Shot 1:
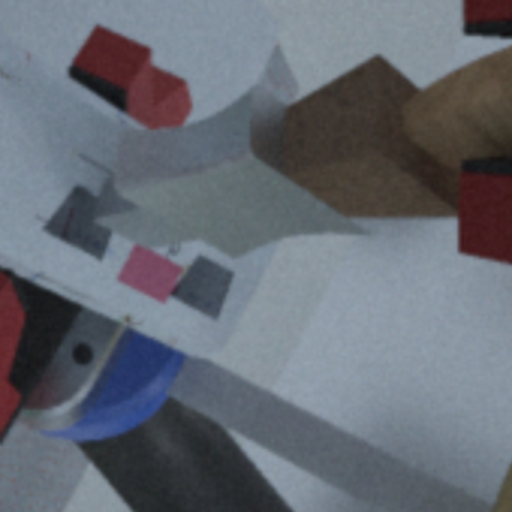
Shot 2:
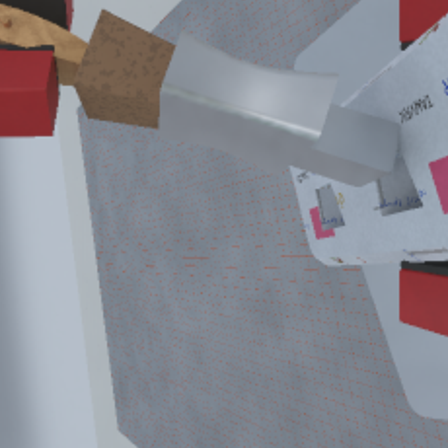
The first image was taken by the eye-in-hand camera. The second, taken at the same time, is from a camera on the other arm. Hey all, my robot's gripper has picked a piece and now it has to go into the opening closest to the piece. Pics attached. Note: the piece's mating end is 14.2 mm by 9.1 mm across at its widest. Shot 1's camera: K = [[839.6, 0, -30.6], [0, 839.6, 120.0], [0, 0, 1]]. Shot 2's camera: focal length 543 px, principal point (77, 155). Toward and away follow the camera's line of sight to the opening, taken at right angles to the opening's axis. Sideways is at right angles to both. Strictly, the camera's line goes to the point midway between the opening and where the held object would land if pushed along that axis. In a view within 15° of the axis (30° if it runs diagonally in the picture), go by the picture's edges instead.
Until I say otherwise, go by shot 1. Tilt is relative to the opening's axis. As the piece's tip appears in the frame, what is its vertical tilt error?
Tip tilted down

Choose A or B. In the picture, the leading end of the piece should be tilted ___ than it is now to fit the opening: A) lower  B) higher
B

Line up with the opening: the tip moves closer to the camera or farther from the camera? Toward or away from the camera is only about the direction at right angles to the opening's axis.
closer

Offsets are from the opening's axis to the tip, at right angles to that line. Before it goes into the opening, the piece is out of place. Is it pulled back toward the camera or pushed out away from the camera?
Pushed out

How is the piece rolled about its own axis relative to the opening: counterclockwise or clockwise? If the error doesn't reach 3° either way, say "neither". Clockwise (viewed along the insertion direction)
neither
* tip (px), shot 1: (121, 211)
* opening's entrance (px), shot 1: (86, 220)
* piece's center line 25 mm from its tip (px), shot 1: (241, 182)
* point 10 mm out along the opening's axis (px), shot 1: (120, 239)
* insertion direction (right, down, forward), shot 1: [-0.45, -0.21, 0.87]
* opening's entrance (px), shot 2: (392, 183)
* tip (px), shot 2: (382, 157)
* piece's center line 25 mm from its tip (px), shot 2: (238, 112)
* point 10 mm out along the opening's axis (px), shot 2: (334, 193)
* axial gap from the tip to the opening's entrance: 2 mm
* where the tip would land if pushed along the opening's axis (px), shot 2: (396, 154)
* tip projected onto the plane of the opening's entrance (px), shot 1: (113, 207)
